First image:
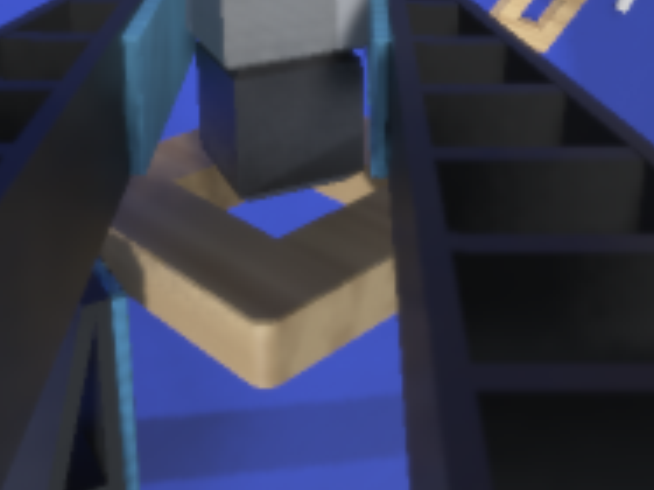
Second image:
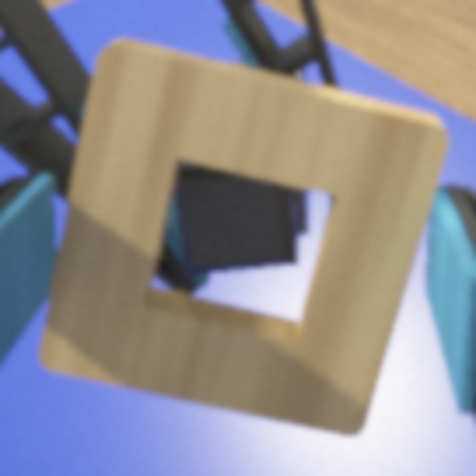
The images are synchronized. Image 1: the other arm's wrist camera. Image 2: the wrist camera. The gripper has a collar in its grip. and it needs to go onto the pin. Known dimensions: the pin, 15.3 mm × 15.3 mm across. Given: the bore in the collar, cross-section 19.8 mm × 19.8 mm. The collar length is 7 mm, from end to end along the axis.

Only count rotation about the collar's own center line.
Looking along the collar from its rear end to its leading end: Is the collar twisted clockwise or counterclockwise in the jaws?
Clockwise
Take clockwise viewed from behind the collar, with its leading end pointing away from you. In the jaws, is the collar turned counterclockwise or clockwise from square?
Clockwise
